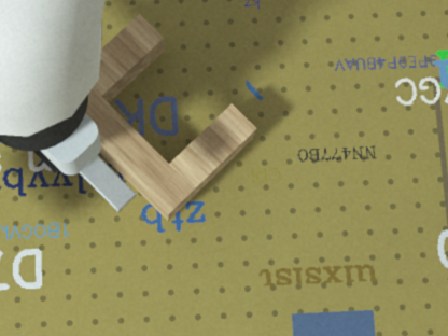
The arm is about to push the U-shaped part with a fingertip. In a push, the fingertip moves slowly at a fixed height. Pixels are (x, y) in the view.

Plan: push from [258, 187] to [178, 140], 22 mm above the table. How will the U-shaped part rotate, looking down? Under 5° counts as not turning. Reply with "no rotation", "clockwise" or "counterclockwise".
no rotation
